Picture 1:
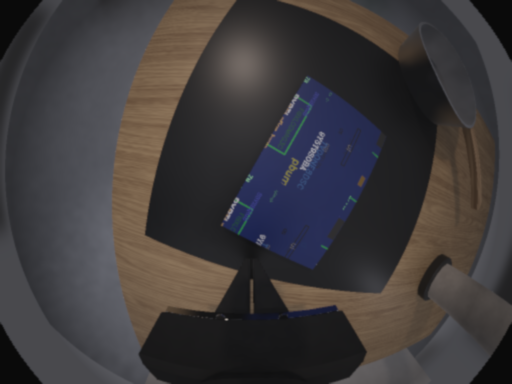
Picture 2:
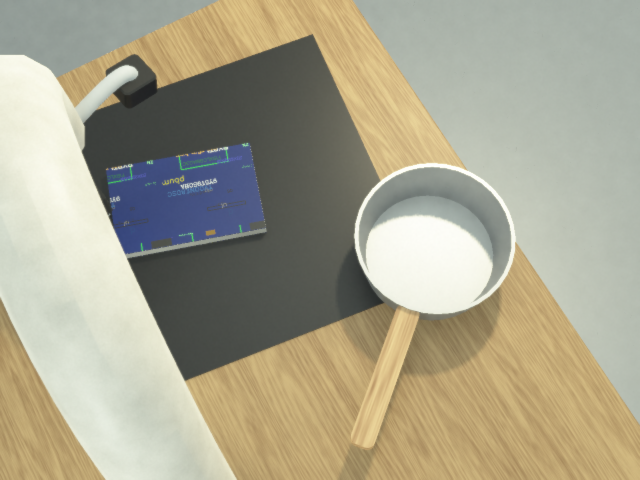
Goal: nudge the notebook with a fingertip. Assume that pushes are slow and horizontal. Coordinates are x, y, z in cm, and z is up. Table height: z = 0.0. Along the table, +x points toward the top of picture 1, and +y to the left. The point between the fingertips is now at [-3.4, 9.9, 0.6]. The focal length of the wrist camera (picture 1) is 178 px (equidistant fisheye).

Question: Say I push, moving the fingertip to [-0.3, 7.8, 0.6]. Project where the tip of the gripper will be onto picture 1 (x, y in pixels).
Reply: [275, 232]

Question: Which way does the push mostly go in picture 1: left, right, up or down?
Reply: up

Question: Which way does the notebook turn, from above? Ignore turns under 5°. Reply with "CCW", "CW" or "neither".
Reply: neither

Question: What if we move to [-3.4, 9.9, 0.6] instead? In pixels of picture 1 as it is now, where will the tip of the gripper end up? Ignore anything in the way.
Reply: [251, 262]

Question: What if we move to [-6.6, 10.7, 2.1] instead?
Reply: [242, 299]

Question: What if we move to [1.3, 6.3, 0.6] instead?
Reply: [292, 215]

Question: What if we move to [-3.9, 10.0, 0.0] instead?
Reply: [250, 265]

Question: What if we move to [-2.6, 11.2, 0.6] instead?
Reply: [236, 256]

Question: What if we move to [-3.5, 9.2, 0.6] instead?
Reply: [258, 263]

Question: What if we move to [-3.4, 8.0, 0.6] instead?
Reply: [271, 262]
